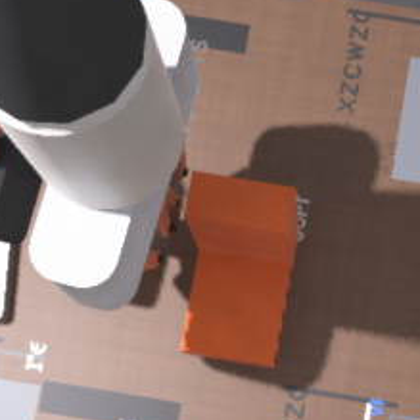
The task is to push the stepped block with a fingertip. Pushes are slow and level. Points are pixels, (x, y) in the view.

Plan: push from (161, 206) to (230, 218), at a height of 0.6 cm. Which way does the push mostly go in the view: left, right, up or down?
right

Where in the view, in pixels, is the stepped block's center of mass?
(242, 248)

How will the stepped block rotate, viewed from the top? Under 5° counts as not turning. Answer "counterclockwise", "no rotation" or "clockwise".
clockwise
